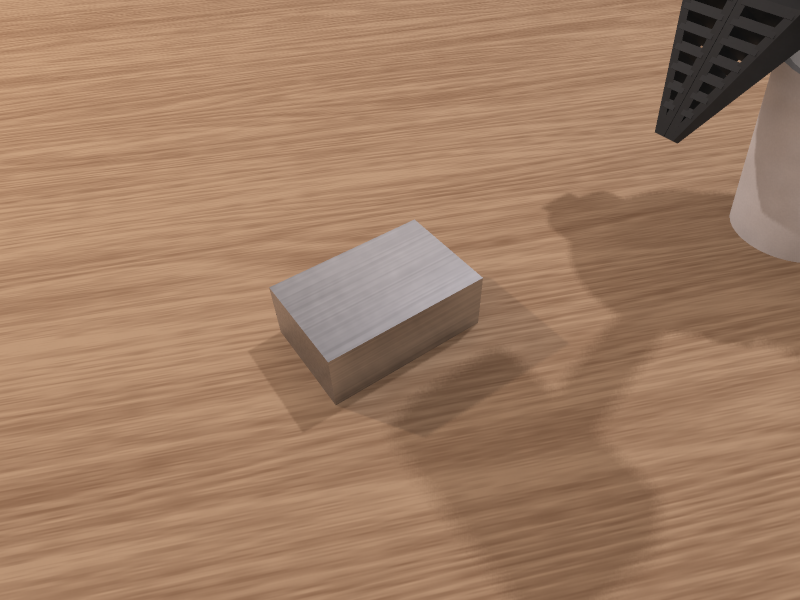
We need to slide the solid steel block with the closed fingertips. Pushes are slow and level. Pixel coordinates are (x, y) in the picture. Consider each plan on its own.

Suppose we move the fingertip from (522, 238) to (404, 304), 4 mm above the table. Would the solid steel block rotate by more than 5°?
No.

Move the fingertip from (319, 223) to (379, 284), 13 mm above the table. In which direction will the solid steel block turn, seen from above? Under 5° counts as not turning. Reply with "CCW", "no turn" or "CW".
CW

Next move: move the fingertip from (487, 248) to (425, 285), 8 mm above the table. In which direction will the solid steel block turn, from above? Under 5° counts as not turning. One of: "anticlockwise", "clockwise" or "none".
none

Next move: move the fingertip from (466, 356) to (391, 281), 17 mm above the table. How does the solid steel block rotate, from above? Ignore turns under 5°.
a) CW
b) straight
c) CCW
c

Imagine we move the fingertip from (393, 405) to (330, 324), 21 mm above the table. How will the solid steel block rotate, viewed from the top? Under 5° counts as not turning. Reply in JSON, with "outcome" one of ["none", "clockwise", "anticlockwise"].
{"outcome": "clockwise"}

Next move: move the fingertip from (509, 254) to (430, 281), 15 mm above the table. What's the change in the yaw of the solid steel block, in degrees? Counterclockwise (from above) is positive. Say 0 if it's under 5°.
0
